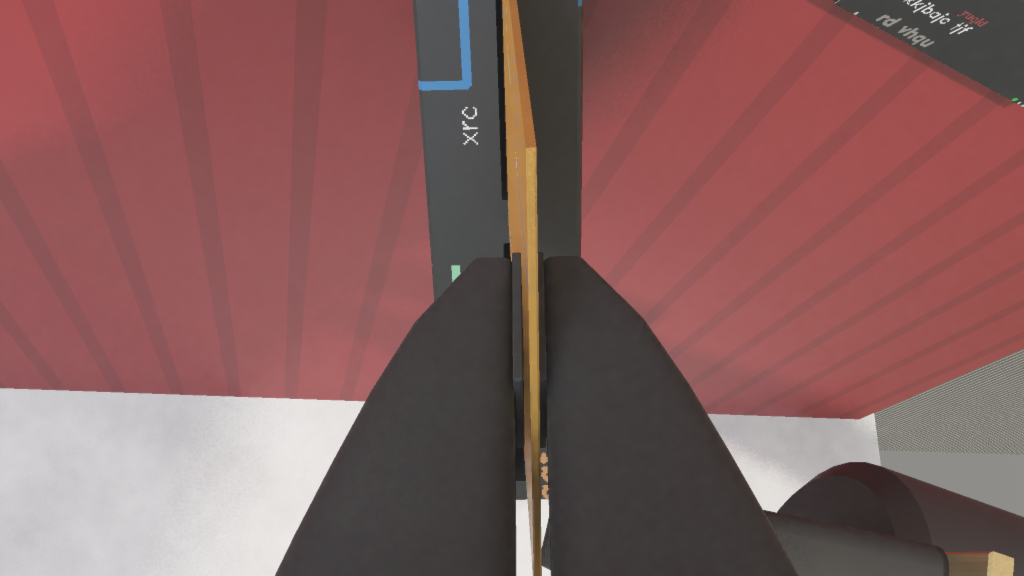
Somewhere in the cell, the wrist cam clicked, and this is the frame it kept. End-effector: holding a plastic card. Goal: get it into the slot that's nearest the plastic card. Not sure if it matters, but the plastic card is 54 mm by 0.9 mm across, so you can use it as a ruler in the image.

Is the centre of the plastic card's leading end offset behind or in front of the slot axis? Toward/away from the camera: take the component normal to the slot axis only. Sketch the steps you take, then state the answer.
Tip at (507, 85), slot at (506, 44)
Gap along the axis ≈ 0.7 mm
Pushed straight in, it lands at (507, 84)
Its miss has a component of 39.2 px away from the viewer
Scale that way ≈ 5.84 px/mm
Offset = 39.2 / 5.84 = 6.7 mm
Answer: behind

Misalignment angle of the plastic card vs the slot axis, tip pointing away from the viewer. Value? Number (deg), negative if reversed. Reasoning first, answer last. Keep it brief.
Tip at (507, 85)
50 mm back along its center line: (519, 228)
If it were straight, that would be at (504, 220)
The difference has a component of 6.8 px away from the viewer
At about 7.07 px/mm, that's 6.8 / 7.07 = 1.0 mm
Its rear end leans asin(1.0 / 50) = 1° that way, so its tip points toward the viewer
Answer: -1

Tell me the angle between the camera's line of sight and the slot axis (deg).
17°

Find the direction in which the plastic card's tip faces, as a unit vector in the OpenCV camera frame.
[-0.04, -0.52, 0.85]

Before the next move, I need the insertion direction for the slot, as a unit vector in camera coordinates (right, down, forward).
[0.00, -0.51, 0.86]

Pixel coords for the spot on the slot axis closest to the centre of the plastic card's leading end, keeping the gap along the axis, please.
(506, 46)
